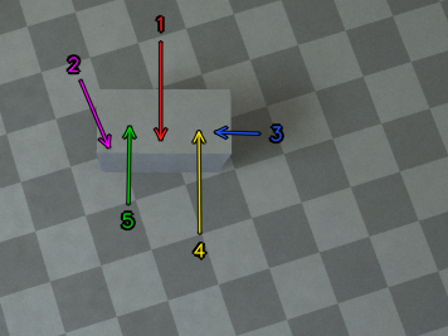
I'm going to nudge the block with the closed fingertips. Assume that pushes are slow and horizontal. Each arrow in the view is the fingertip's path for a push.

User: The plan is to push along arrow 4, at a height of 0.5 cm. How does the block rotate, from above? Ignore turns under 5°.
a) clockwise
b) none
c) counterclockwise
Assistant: c
